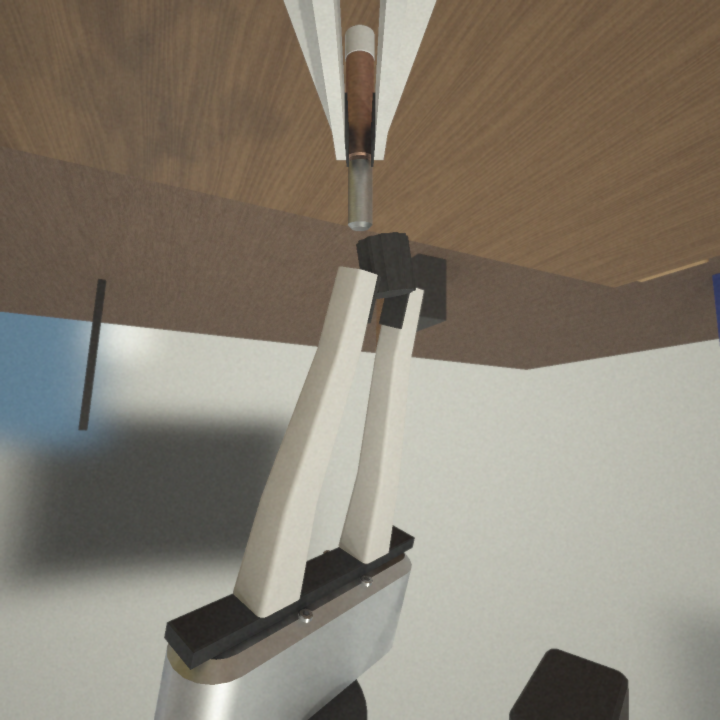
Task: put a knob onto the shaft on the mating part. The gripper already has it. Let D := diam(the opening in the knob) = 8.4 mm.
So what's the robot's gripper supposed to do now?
Tilt the knob's tail end 9° to the left, pivoting on its leading end. Shift the knob 7.3 mm to the left and 9.2 mm toward the viewer. Then slide it straight on.

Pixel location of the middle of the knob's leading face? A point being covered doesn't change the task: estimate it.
(381, 240)

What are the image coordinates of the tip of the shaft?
(360, 228)

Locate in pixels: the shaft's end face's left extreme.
(351, 229)

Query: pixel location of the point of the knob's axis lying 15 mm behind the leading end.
(388, 282)

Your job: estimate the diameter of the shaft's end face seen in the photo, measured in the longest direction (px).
16 px

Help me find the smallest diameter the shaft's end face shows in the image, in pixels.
4 px

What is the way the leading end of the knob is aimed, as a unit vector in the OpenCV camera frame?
[-0.15, -0.99, 0.00]

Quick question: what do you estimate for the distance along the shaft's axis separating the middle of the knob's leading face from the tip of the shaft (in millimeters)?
1.5 mm

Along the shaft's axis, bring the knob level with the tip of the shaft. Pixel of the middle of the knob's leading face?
(381, 235)

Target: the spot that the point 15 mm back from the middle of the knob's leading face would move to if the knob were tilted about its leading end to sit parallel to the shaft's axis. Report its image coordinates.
(381, 283)

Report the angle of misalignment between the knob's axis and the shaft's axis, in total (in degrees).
9°
